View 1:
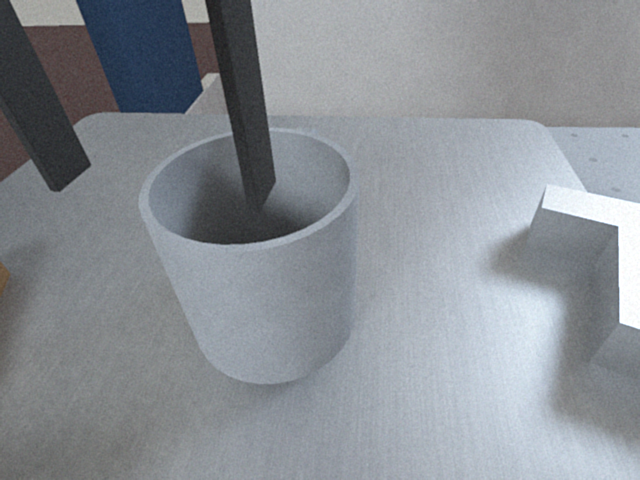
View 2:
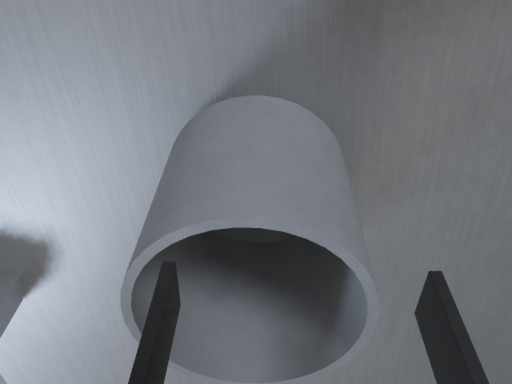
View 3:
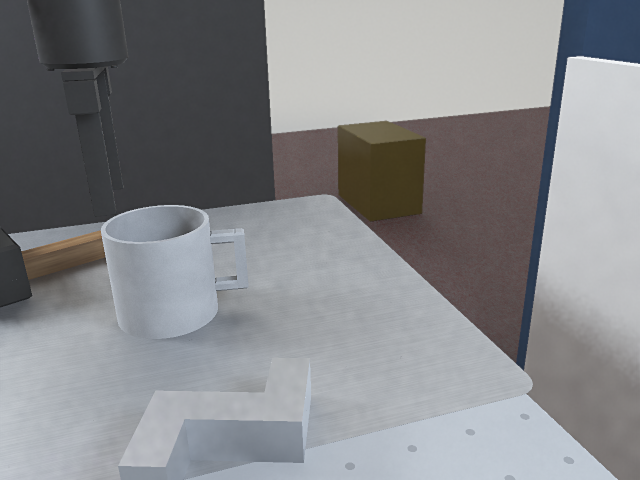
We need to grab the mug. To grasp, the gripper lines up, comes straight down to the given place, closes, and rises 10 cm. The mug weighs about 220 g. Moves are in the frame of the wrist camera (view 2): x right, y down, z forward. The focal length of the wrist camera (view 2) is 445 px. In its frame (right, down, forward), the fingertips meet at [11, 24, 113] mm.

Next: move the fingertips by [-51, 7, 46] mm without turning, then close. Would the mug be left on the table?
No.

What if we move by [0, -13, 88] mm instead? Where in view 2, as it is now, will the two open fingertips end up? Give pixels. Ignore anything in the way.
[212, 214] and [348, 219]
